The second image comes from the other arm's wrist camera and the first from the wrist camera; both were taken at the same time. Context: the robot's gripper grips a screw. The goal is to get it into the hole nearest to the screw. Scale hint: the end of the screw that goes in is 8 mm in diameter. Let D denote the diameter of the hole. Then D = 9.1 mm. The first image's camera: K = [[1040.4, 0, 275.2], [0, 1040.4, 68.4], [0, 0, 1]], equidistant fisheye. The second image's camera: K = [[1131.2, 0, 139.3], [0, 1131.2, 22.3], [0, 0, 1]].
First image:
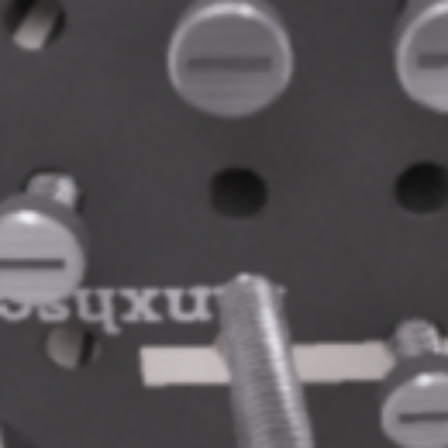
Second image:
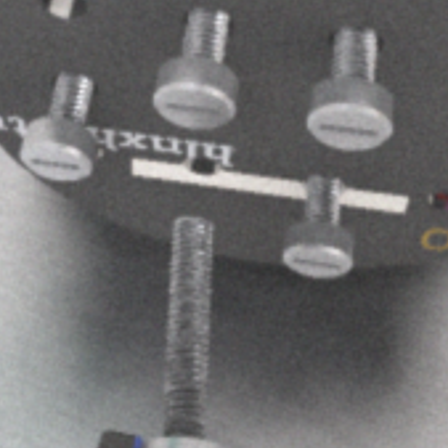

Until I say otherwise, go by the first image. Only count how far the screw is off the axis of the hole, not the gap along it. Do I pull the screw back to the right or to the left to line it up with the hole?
left
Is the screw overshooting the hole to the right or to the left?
right
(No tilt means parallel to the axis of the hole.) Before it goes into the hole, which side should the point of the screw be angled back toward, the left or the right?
It should be angled back toward the right.
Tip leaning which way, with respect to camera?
Toward the camera.
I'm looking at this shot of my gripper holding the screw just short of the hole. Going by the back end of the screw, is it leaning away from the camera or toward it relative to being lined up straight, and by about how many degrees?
Away from the camera, 3°
